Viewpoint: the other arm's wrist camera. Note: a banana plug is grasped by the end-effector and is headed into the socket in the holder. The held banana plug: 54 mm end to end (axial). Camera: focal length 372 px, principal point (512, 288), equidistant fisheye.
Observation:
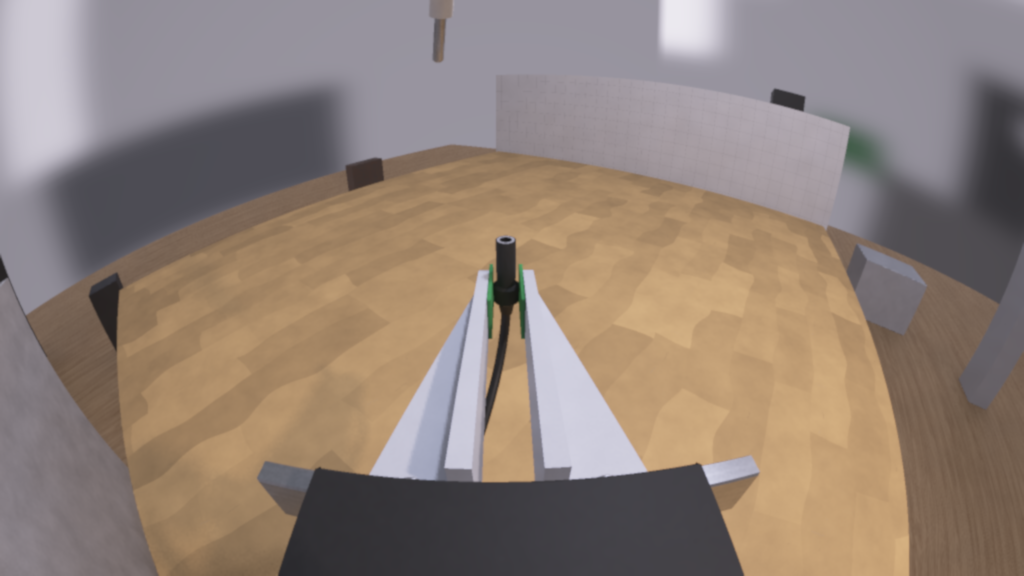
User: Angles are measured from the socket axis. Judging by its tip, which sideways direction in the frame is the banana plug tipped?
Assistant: Left
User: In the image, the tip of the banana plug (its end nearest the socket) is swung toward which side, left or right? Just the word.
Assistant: left
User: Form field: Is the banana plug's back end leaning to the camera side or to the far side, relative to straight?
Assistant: The back end leans 28° to the camera side.
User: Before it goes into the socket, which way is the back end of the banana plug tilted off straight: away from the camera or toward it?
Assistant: The back end is tilted 28° toward the camera.
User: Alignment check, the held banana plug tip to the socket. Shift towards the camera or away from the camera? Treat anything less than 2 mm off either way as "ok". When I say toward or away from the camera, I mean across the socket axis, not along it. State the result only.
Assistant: towards
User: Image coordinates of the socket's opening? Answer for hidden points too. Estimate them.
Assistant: (505, 239)
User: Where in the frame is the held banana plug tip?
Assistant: (438, 61)
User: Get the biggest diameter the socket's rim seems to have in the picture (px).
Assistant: 13 px
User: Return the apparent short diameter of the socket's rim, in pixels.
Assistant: 5 px
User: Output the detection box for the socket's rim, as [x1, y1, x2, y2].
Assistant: [499, 237, 512, 242]
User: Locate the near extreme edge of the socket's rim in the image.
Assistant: (506, 242)
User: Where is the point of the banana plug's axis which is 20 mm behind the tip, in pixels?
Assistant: (441, 10)
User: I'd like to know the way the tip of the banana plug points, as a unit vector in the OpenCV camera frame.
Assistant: [-0.15, 0.51, 0.85]
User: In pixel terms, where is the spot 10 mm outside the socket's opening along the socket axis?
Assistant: (505, 214)
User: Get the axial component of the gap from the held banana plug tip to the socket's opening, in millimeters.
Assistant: 66.4 mm
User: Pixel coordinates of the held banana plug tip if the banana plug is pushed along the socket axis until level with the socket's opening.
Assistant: (447, 228)
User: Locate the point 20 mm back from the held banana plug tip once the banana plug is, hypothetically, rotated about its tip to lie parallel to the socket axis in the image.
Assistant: (436, 8)
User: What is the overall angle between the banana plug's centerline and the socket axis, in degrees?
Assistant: 28°
